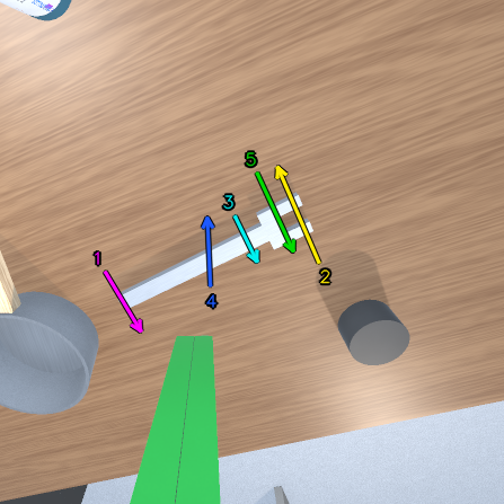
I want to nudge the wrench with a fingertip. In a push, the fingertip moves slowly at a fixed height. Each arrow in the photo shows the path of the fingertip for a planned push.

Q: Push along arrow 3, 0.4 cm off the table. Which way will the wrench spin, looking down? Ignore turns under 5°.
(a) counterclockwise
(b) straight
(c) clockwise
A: c
